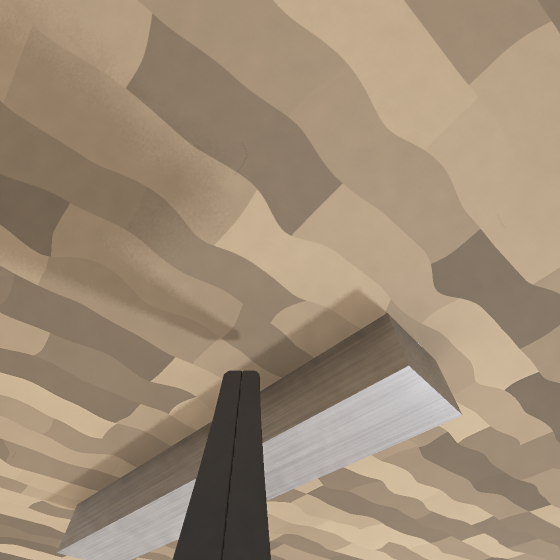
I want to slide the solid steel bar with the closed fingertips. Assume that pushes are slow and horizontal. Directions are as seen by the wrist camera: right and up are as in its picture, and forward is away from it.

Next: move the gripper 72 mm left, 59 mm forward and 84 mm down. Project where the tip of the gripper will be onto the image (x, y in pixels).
[119, 500]

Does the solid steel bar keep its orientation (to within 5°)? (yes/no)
yes
